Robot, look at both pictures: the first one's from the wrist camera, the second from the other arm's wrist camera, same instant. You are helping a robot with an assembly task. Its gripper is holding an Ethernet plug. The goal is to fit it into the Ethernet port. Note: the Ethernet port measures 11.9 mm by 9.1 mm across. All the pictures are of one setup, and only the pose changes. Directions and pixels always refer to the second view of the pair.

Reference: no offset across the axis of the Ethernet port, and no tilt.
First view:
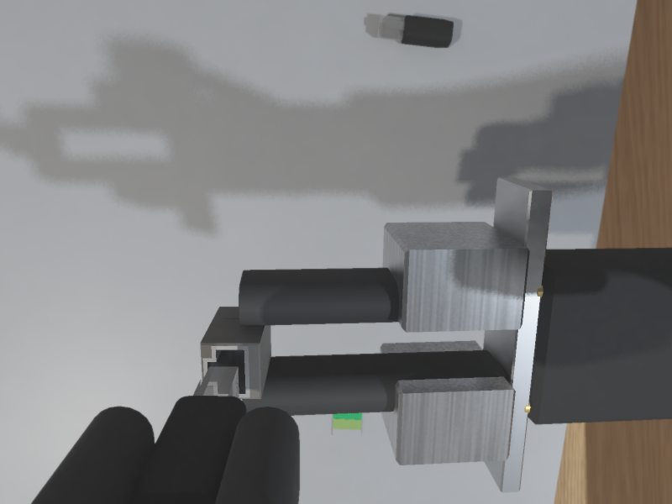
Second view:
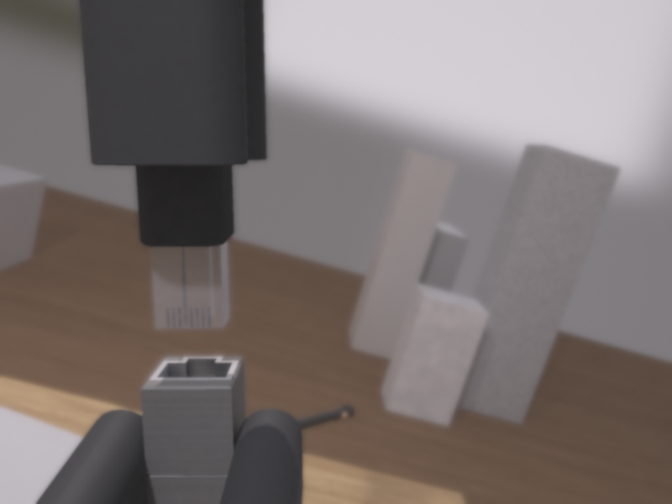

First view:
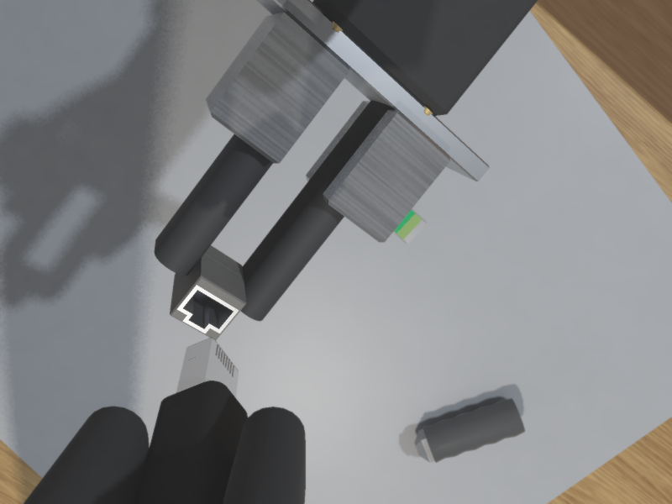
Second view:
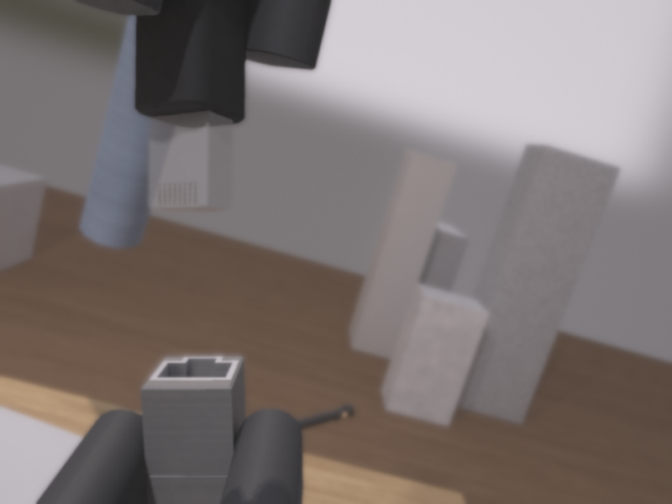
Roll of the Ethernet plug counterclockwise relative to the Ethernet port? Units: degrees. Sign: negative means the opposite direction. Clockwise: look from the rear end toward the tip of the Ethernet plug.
-24

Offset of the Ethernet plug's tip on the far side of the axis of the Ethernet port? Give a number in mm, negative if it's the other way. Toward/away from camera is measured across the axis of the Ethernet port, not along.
-4

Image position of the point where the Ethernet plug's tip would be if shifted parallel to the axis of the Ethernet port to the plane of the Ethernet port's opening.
(198, 378)

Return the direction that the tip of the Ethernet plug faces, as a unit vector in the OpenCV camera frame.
[-0.01, 1.00, 0.00]

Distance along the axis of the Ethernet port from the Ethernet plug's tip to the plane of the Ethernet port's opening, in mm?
29 mm

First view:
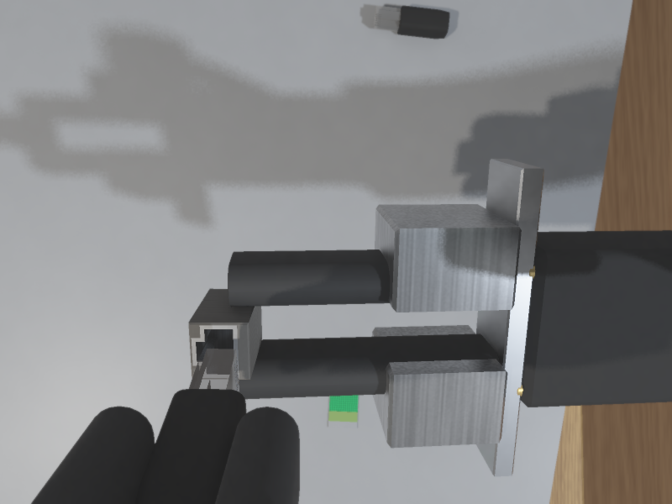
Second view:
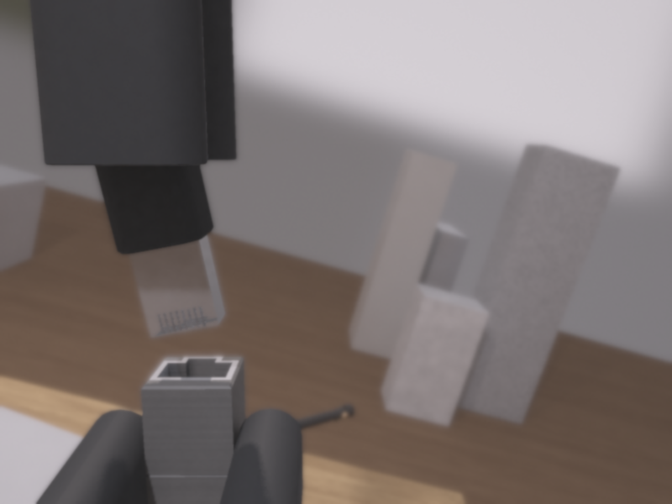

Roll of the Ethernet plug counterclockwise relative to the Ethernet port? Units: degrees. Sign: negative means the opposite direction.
0

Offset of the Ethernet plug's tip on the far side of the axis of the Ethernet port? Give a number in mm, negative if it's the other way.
-2

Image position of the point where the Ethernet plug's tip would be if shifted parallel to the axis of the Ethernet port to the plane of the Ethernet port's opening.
(191, 375)

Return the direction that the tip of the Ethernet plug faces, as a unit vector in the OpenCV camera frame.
[0.18, 0.97, 0.18]

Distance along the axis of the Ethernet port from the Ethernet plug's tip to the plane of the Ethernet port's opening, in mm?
9 mm

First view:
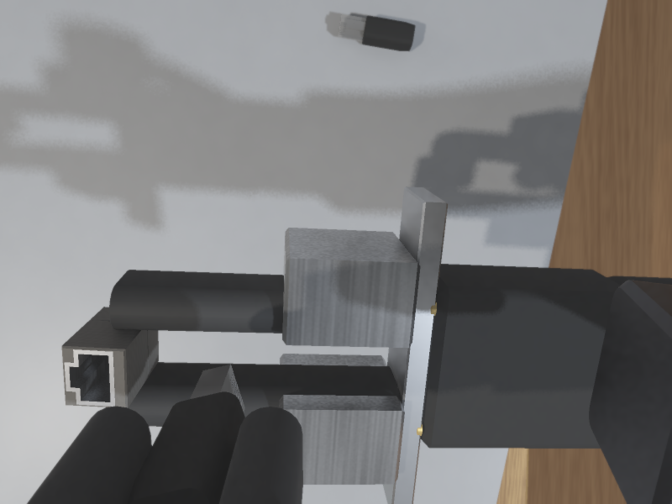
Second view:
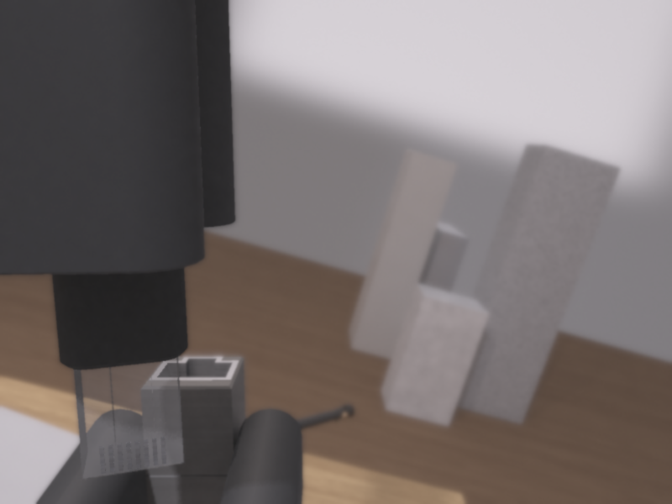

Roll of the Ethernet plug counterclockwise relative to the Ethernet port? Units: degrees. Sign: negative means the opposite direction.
18

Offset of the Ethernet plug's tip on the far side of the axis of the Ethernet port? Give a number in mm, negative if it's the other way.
-28

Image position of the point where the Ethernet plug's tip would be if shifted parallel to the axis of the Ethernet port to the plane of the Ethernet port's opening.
(135, 460)

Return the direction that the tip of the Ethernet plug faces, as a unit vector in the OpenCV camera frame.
[0.00, 0.98, 0.18]

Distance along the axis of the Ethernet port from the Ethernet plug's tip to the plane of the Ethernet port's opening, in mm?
0 mm
